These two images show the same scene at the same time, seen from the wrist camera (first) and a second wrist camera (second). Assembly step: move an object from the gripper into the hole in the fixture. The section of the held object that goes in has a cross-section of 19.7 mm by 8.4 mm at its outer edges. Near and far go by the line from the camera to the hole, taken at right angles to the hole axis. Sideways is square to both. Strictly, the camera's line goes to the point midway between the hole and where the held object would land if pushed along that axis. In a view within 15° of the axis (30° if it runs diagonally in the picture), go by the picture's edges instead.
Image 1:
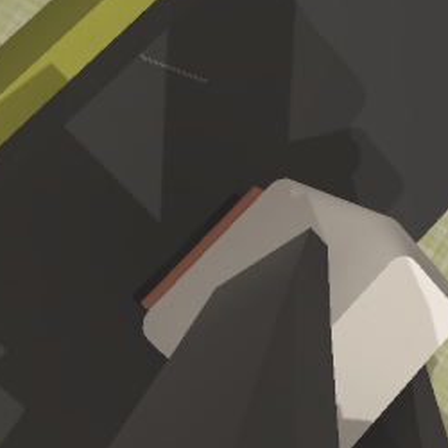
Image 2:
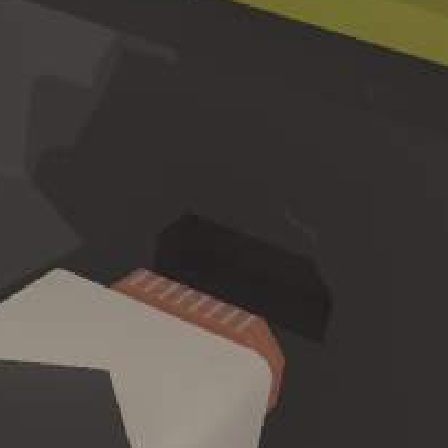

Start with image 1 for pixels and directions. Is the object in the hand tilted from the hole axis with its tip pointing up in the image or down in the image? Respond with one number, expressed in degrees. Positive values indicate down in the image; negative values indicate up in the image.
0

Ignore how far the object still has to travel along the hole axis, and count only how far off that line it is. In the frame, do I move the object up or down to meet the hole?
down

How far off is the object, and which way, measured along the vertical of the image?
1.9 mm toward the top
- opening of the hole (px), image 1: x=208, y=262
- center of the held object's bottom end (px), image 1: x=219, y=265
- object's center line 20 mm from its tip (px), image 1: x=281, y=305
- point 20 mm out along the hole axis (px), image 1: x=262, y=299
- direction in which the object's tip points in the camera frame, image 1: [-0.46, -0.12, 0.88]
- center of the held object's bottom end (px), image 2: x=195, y=328
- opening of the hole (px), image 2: x=242, y=272
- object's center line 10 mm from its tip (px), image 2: x=144, y=370
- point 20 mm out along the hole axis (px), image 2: x=145, y=353
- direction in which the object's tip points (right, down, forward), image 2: [0.54, -0.34, 0.77]
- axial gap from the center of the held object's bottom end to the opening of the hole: 9.2 mm
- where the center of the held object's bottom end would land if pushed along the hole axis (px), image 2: x=237, y=292
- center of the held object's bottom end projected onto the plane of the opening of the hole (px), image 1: x=197, y=250

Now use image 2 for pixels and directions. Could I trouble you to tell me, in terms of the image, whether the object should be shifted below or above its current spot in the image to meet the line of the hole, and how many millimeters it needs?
Above, 1.3 mm

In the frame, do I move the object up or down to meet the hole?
up
